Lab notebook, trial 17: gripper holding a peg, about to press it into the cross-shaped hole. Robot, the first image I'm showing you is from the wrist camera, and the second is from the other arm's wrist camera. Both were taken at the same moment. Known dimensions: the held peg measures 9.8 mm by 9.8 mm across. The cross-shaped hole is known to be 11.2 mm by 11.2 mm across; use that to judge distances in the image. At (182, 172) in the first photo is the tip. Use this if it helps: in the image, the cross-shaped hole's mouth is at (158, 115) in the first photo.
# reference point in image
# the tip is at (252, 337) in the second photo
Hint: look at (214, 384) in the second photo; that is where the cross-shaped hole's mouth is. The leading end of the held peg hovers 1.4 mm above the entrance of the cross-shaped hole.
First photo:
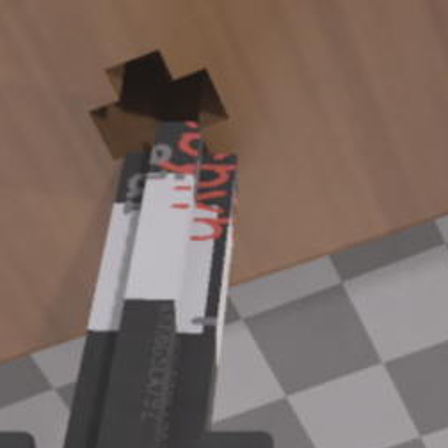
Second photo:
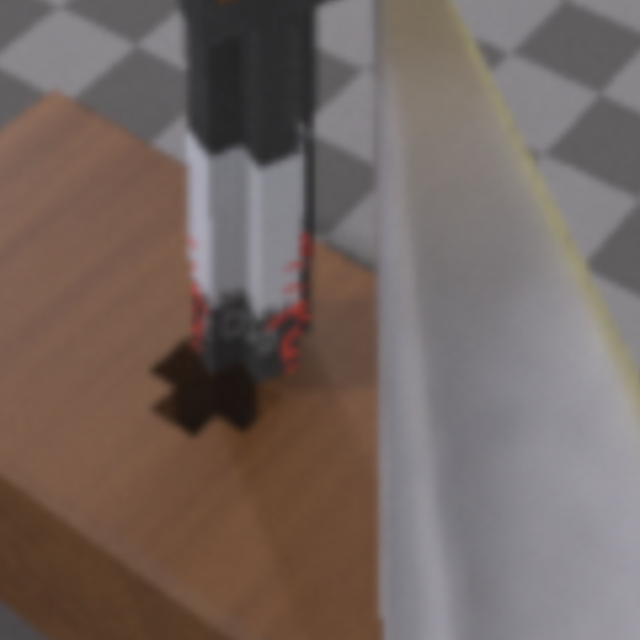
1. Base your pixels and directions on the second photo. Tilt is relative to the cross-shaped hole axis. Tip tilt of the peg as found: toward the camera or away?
As found, the tip is tilted 2° away from the camera.
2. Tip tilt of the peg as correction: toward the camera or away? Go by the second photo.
As correction, the tip should be tilted 2° toward the camera.
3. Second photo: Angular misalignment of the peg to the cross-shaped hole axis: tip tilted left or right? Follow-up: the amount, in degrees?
left, 2°
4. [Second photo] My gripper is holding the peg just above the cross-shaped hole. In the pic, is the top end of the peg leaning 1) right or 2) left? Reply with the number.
1
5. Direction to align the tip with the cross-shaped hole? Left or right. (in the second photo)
left
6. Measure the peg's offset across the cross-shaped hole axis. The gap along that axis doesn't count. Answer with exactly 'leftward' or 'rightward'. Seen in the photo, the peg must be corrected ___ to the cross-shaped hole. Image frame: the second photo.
leftward
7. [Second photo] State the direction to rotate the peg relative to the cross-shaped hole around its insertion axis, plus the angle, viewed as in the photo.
counterclockwise, 22°
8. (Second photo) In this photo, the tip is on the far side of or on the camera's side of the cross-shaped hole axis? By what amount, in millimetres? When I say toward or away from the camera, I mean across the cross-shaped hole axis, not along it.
far side, 4 mm
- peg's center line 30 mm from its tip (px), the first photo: (147, 384)
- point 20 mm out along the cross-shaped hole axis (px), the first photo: (143, 242)
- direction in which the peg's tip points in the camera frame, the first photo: [0.05, -0.70, 0.71]
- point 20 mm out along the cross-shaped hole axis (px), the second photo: (204, 218)
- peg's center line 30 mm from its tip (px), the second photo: (251, 86)
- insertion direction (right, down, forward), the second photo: [0.01, 0.82, 0.57]
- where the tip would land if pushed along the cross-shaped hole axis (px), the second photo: (253, 348)
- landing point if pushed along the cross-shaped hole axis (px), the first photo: (182, 163)
